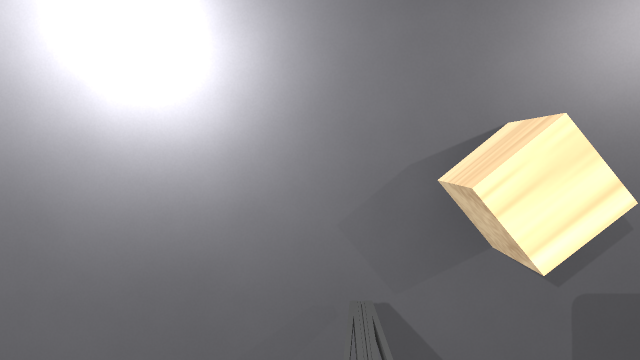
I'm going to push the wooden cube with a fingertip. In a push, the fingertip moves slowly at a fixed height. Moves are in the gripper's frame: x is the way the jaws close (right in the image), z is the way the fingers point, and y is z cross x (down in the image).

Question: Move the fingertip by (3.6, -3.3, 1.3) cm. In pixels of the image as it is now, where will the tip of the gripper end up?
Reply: (472, 197)

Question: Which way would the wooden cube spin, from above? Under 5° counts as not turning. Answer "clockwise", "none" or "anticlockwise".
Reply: clockwise

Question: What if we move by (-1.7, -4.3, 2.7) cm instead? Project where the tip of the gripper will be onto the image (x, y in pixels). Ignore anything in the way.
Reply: (308, 154)

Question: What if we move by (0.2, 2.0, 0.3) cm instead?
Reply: (365, 342)

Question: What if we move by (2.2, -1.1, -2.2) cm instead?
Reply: (455, 336)

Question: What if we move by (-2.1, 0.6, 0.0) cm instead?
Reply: (296, 321)
